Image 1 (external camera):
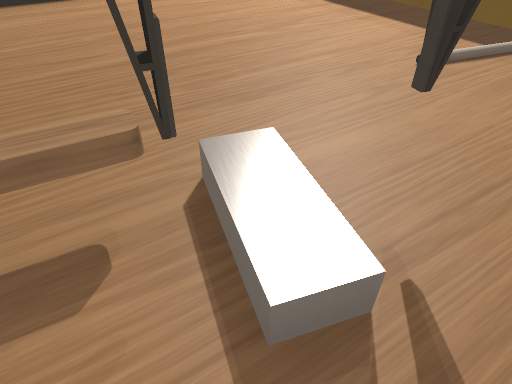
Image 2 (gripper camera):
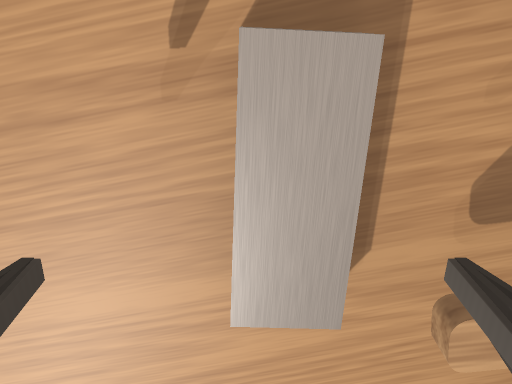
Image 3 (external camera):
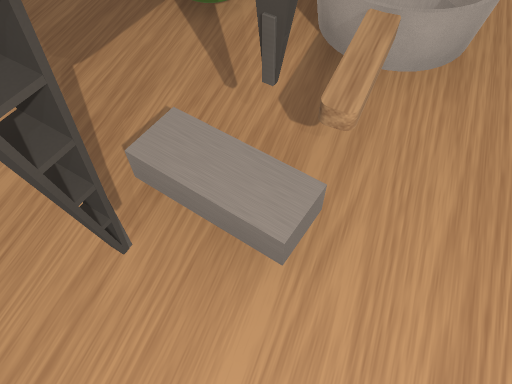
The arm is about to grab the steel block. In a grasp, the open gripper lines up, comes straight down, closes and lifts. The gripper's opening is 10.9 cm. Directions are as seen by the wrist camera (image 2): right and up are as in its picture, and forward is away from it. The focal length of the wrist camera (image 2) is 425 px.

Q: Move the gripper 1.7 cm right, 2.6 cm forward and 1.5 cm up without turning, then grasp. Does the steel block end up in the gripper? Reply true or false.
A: false
